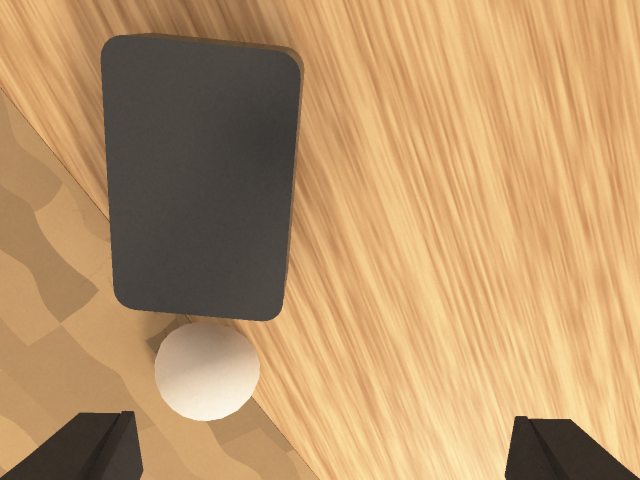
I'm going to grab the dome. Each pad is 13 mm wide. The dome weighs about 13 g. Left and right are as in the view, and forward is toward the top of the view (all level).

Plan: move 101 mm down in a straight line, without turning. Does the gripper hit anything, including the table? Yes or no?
Yes
